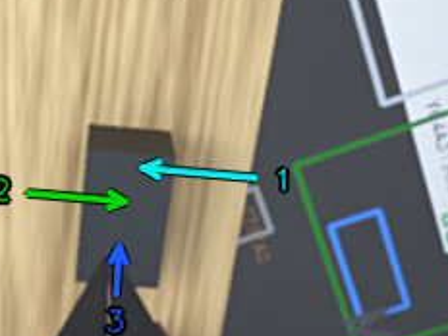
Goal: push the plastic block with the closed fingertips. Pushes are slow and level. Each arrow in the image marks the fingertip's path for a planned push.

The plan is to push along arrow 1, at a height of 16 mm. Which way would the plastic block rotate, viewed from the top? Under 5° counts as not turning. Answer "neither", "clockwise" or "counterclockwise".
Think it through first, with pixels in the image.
The push goes from (255, 177) to (143, 168).
In the image, it goes mostly left.
The center of mass is at (123, 205).
The push's line passes above the center of mass.
Pushing left, above the center of mass, turns it counterclockwise.
Answer: counterclockwise
